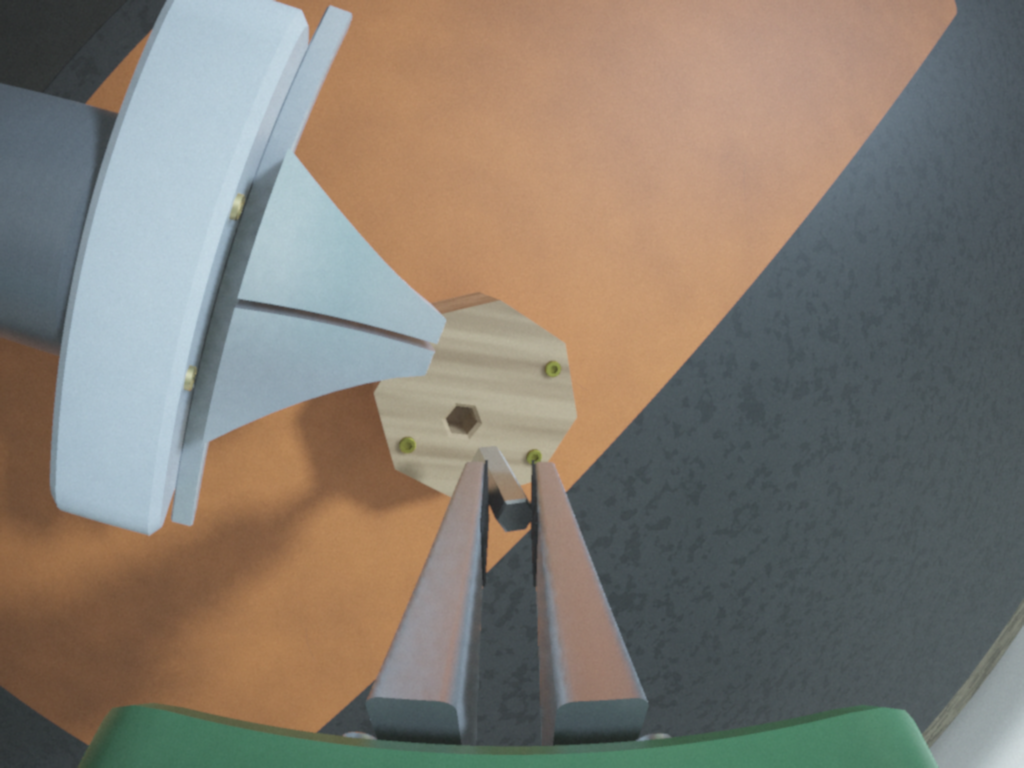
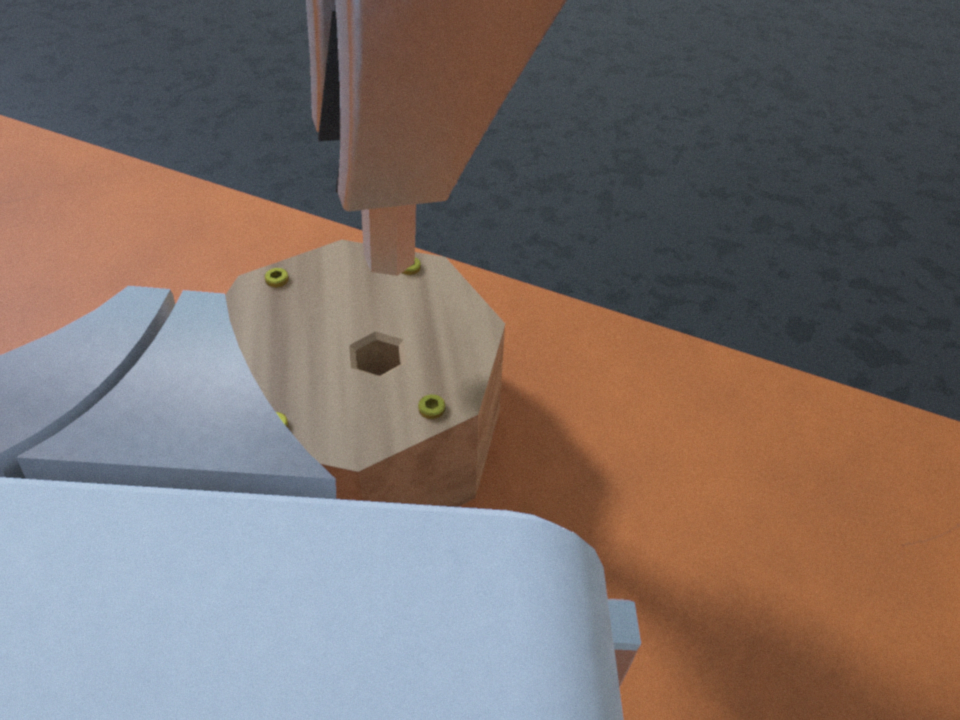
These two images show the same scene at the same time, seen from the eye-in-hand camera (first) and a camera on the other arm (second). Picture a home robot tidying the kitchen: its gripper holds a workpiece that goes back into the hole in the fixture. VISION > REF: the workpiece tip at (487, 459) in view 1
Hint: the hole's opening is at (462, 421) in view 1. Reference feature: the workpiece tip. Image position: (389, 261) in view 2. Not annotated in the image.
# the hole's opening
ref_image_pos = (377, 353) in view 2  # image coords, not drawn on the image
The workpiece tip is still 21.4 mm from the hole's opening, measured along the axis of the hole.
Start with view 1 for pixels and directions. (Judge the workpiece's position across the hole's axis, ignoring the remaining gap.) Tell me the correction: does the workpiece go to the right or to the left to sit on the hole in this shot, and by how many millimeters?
To the left, 3 millimeters
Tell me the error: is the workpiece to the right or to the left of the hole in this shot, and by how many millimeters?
To the right, 3 millimeters
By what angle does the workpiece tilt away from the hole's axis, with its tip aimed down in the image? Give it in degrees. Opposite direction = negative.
-2.6
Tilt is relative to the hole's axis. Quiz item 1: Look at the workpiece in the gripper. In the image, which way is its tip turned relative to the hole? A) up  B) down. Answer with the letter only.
A
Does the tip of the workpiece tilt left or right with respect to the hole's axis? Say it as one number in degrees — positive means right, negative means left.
2.3
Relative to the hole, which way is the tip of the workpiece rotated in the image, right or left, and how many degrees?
Right, 2.3 degrees
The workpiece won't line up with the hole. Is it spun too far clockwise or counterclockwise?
It's spun 12.8° too far counterclockwise.
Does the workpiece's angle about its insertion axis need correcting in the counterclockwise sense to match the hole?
No.
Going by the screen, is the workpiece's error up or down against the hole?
The error is down on the screen.
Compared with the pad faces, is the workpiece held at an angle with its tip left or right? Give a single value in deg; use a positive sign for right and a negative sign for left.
-14.2
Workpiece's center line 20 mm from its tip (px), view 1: (503, 492)
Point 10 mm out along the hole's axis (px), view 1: (469, 431)
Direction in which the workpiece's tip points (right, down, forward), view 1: [-0.24, -0.29, 0.92]
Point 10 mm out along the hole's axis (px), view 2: (373, 319)
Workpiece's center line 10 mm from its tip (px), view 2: (388, 219)
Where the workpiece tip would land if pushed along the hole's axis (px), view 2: (395, 339)
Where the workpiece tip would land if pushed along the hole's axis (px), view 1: (471, 434)
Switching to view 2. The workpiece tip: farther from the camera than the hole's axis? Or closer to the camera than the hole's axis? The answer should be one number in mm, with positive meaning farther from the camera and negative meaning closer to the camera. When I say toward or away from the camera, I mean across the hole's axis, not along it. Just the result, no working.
4
